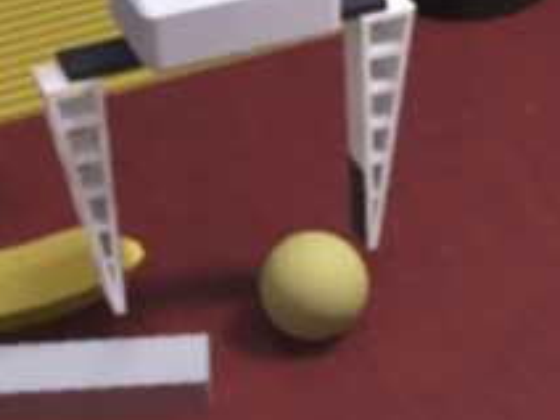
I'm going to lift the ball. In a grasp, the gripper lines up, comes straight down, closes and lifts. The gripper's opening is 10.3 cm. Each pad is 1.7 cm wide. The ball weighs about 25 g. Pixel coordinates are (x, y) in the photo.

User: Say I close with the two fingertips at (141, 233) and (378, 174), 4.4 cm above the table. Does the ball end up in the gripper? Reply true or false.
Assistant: false
